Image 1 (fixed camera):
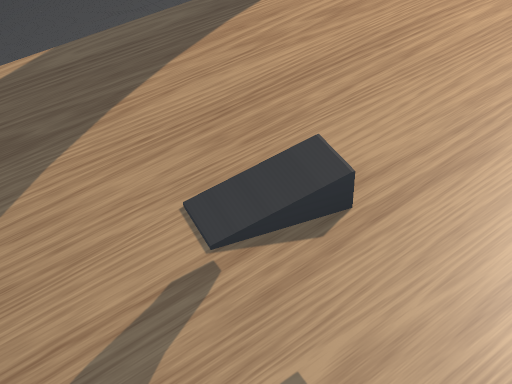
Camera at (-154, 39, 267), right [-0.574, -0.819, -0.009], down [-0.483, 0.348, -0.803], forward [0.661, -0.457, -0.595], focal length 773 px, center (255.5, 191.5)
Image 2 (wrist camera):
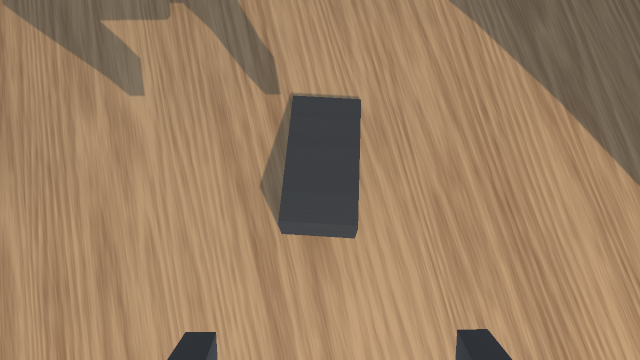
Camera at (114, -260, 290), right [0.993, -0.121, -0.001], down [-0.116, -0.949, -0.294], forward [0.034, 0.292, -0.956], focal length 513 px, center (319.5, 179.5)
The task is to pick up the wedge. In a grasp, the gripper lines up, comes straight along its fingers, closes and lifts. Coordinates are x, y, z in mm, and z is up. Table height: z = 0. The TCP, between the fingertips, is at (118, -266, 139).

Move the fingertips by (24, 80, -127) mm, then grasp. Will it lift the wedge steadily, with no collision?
No

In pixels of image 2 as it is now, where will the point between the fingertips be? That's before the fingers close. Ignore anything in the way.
(354, 193)
